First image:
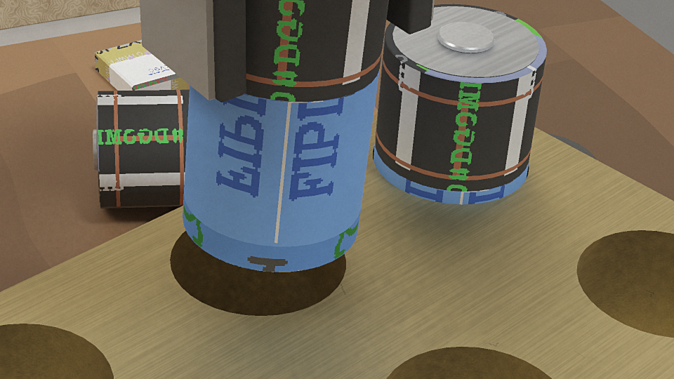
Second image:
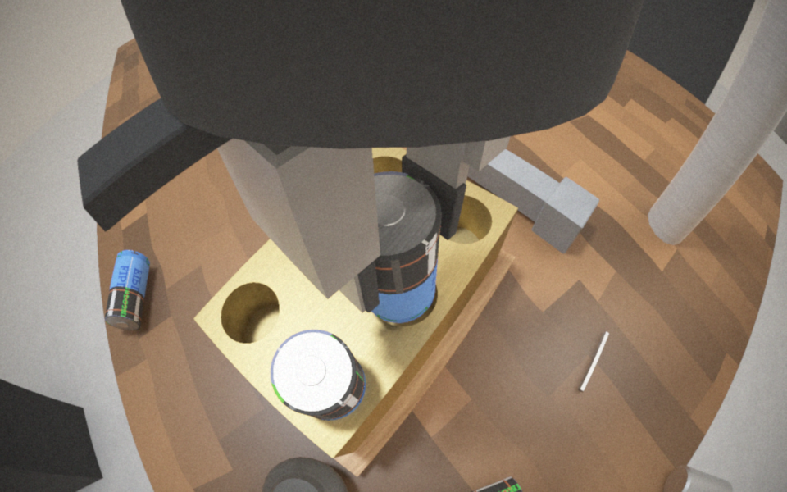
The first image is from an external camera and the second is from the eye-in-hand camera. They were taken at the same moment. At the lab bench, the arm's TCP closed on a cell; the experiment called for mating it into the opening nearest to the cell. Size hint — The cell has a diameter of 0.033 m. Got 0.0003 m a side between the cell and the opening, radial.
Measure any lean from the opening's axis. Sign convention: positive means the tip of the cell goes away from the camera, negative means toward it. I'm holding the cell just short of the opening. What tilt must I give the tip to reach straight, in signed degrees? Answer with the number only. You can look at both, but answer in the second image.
-2
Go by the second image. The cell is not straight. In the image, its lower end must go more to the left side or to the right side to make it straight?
left
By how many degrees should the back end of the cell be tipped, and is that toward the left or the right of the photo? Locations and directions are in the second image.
2°, toward the right.
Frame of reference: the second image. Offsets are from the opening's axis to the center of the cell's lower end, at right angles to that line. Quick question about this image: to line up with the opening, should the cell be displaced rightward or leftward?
It should be displaced rightward.
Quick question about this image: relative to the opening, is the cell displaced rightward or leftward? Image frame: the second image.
It's displaced leftward.
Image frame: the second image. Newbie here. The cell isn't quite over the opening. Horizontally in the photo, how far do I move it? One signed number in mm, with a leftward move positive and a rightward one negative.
-1.8 mm
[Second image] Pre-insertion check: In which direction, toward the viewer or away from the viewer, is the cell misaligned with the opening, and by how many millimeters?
Toward the viewer, 1.2 mm
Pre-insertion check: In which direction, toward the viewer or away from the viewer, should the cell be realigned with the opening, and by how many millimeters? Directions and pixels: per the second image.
Away from the viewer, 1.2 mm
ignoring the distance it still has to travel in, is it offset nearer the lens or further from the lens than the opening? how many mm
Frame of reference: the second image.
nearer the lens, 1.2 mm
